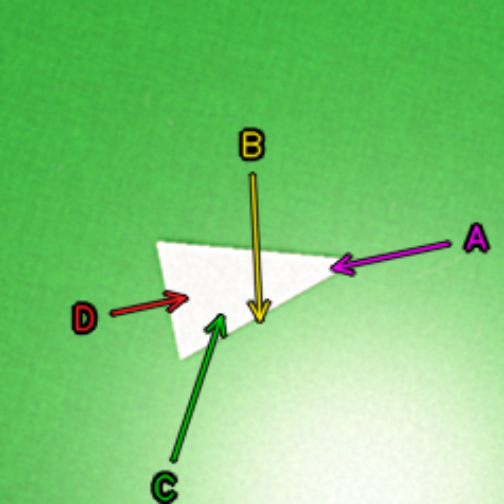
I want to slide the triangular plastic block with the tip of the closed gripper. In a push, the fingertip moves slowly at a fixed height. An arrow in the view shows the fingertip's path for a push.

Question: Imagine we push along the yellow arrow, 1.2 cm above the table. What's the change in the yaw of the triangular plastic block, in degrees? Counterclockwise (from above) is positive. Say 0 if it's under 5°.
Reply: -46
